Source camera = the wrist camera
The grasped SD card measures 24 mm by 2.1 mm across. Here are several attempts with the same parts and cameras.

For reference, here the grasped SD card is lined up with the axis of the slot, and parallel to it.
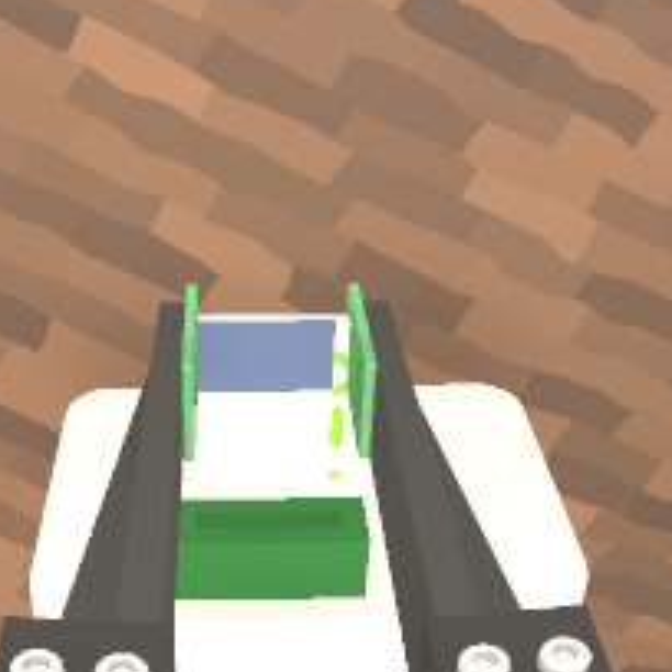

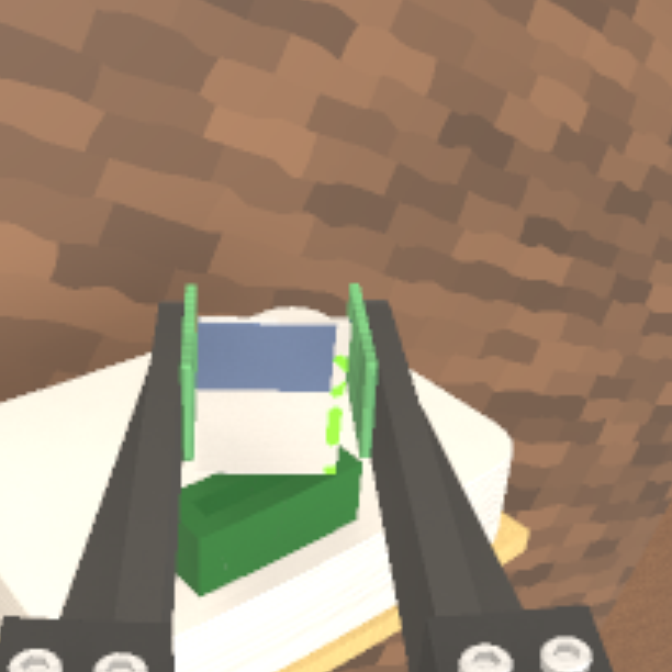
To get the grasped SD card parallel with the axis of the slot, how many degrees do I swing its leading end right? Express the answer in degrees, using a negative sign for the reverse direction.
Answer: 1

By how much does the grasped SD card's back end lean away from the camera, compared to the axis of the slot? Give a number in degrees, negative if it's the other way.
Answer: -3

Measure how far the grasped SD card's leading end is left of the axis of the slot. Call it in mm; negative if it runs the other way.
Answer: -0.4

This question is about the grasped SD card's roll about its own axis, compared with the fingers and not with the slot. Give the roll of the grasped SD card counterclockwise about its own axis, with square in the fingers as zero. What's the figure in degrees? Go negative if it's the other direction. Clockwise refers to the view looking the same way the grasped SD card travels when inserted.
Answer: 0

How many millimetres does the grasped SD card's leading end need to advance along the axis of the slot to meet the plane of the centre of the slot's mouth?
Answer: 0.4 mm

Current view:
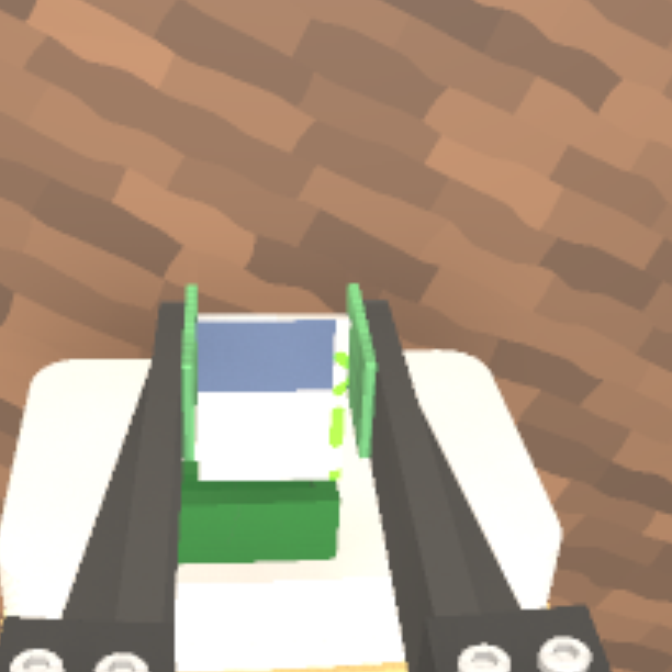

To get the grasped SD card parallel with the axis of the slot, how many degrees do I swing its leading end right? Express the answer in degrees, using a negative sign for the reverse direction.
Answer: 0

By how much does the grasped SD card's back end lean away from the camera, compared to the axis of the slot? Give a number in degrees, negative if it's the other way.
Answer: 0

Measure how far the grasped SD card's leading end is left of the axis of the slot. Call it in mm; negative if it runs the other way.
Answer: -5.6

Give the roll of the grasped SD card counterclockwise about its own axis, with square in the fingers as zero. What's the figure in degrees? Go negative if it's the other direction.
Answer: 0

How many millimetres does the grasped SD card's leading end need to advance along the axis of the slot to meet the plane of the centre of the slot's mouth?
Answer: 2.5 mm

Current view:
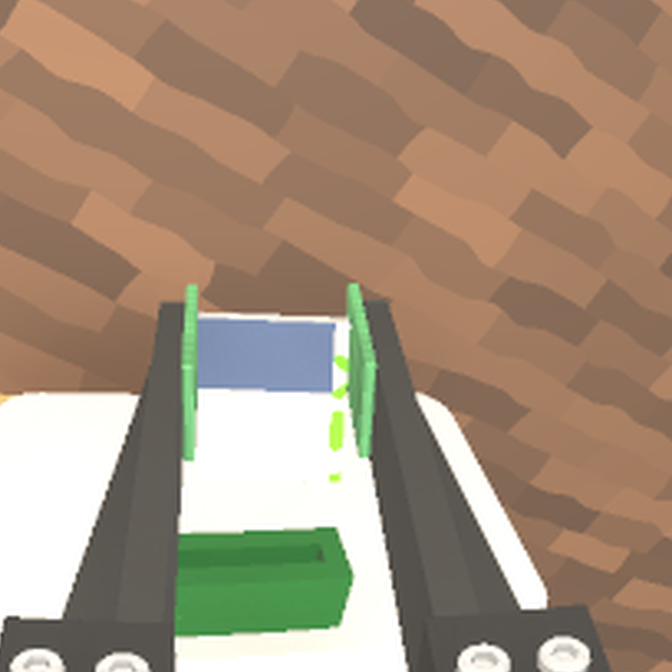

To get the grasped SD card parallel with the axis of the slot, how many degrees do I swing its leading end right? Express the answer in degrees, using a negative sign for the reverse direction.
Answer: -7

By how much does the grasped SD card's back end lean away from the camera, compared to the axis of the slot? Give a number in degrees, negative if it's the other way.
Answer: 2

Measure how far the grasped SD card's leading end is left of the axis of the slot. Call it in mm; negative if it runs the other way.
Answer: -0.9

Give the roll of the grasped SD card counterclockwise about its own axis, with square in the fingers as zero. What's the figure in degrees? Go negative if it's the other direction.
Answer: -5

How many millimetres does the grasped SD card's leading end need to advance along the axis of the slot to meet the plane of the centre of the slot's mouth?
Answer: 11.0 mm

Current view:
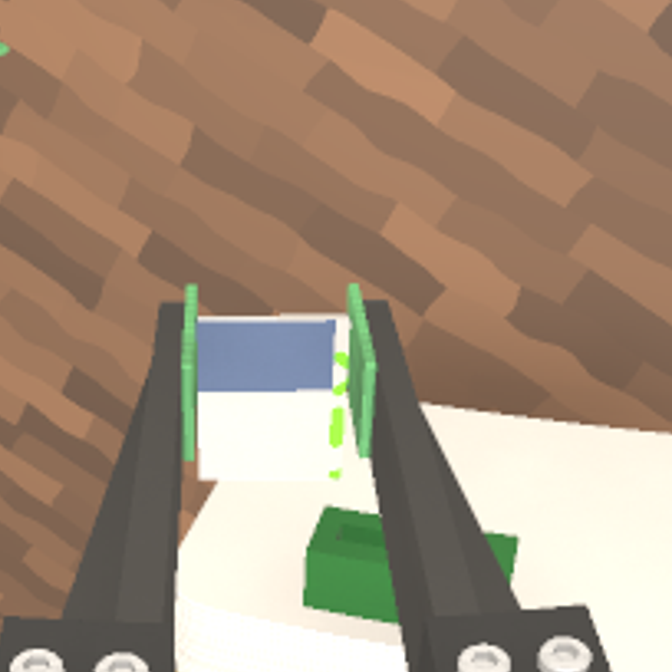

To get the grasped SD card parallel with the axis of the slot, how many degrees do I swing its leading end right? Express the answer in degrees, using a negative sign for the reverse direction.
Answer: 0

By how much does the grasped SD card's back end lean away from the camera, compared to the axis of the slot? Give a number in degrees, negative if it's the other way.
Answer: 0

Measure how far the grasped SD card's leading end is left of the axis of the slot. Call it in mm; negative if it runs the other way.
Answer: 25.3

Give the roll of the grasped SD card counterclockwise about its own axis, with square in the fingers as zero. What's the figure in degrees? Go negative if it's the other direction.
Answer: 0

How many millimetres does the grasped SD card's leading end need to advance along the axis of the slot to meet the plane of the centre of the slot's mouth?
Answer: 7.6 mm

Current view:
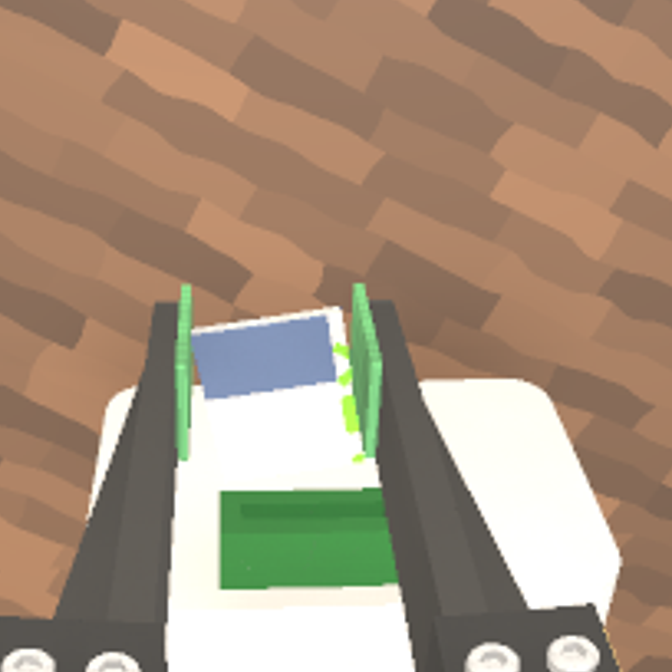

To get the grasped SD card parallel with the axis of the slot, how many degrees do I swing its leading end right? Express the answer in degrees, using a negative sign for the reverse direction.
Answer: -10

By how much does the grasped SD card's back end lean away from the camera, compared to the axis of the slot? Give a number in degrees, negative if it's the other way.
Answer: -5

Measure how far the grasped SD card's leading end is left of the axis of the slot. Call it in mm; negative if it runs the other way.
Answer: 3.8

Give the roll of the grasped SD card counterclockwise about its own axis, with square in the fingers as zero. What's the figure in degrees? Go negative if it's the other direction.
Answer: 0

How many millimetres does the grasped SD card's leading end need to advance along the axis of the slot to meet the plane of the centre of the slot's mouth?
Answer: 12.3 mm
